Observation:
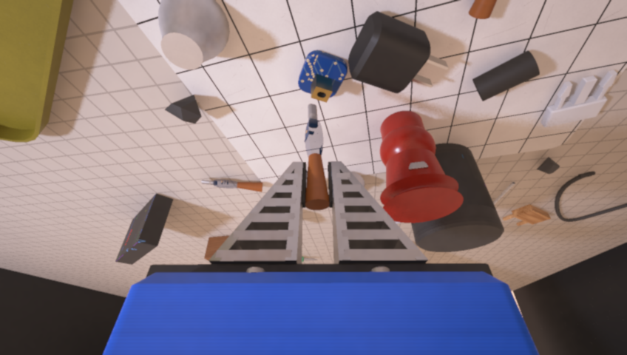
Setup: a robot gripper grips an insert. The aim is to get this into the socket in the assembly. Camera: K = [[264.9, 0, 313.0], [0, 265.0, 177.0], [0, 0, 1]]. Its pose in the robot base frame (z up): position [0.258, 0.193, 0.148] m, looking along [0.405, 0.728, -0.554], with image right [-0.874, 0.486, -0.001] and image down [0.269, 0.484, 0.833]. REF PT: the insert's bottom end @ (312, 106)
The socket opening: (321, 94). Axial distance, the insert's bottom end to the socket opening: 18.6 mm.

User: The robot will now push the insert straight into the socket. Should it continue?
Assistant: Not yet. Tilt the insert's tail end 2.3° to the left, pivoting on its tip. Shift the insert 5 mm to the right and 8 mm away from the viewer. Then push it straight in.
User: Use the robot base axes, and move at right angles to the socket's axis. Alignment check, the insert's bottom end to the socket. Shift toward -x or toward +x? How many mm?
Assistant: -x, 1 mm
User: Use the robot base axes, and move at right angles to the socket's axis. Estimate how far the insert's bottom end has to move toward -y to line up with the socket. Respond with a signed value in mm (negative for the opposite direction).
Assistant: -9
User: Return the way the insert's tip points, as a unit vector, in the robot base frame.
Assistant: [0.03, -0.03, -1.00]
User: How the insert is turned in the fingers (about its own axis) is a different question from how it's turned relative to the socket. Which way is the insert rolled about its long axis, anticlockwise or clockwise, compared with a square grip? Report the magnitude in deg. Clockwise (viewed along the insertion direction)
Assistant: Unclear from this view: probably between 36.0° clockwise and 1.0° clockwise. I'd look again from closer, or from another side.
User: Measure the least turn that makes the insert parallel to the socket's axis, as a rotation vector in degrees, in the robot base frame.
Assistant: [1, 2, 0]
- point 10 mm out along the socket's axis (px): (321, 106)
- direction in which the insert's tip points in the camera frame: [-0.04, -0.84, 0.55]
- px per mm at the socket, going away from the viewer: 1.4
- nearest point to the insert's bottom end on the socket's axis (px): (322, 116)
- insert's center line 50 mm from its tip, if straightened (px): (311, 185)
